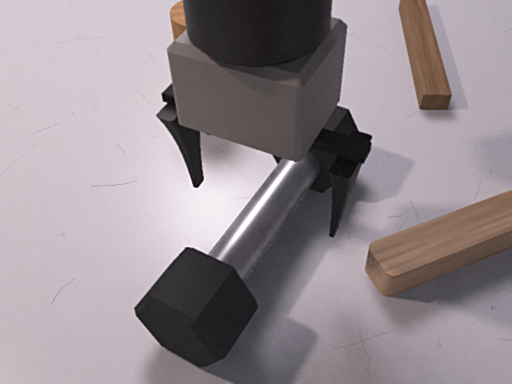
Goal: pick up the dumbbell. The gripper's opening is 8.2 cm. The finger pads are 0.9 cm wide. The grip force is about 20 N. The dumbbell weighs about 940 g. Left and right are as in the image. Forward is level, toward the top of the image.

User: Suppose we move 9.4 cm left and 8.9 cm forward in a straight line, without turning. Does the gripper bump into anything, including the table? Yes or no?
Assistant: Yes
